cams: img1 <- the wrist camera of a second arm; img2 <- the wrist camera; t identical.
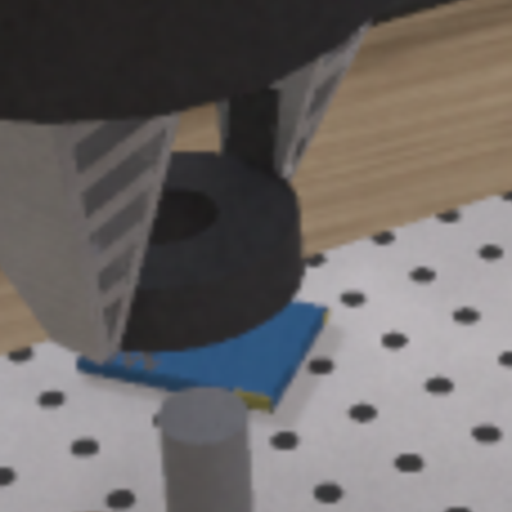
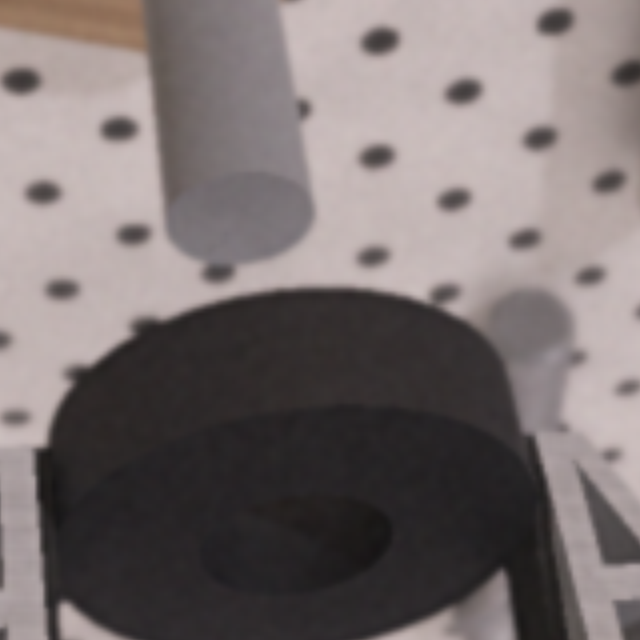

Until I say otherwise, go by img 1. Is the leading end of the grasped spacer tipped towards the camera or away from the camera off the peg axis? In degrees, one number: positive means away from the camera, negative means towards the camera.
-2
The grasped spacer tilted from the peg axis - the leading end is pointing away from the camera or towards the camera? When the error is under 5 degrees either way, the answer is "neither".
neither
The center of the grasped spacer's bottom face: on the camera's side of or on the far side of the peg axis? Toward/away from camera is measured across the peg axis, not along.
far side
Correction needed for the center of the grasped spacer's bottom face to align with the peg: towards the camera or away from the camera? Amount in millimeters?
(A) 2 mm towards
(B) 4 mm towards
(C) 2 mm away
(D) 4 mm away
A
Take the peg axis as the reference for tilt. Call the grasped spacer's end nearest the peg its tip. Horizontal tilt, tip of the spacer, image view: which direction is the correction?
Left
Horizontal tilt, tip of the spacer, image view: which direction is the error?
Right
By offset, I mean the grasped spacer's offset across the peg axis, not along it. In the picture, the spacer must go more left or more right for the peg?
More right
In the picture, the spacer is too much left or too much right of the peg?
Too much left
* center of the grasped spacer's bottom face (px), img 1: (174, 279)
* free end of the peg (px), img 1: (202, 414)
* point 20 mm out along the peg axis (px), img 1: (191, 262)
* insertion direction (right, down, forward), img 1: [0.06, 0.83, 0.55]
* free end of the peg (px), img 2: (240, 220)
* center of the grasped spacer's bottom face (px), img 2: (280, 431)
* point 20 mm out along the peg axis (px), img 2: (273, 497)
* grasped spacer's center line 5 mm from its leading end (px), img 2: (290, 505)
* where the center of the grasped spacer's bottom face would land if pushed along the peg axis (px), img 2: (250, 197)
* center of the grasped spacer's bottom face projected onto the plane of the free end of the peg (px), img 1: (184, 407)
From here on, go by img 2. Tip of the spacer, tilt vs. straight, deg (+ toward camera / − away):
-3°
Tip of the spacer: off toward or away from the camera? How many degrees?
Away, 3°
